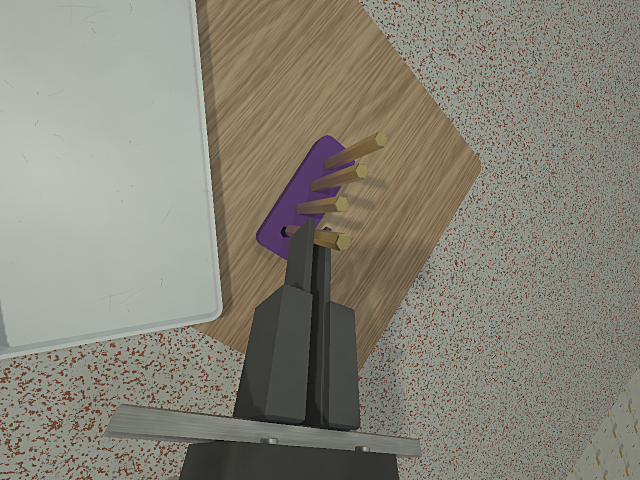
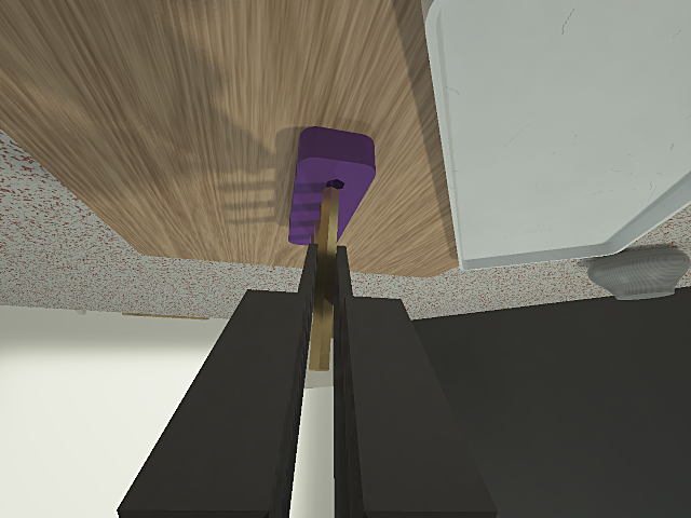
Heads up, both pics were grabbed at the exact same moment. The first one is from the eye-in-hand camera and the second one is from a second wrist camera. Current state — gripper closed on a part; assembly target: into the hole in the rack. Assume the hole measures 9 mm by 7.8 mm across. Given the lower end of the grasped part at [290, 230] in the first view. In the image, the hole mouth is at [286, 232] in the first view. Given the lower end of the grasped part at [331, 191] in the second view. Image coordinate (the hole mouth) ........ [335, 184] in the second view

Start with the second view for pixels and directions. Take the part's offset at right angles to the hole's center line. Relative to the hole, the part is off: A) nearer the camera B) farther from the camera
B

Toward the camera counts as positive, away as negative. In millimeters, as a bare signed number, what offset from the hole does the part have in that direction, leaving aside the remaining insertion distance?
-2.1

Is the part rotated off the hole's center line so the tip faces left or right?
Right

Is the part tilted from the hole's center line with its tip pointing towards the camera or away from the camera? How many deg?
1 degree away

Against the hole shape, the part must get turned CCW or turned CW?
CW

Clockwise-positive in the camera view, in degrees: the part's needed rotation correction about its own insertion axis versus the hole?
8°

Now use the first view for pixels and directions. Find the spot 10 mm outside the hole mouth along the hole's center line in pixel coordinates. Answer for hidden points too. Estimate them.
[290, 232]

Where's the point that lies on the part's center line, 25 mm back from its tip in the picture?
[303, 233]

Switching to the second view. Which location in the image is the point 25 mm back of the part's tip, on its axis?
[327, 242]

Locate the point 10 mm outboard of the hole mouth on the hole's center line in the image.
[335, 204]

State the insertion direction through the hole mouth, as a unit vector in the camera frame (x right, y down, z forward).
[-0.01, -0.95, 0.32]

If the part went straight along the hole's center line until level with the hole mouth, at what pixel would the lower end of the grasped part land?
[331, 187]

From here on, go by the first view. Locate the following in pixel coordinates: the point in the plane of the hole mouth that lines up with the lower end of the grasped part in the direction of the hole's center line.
[289, 230]
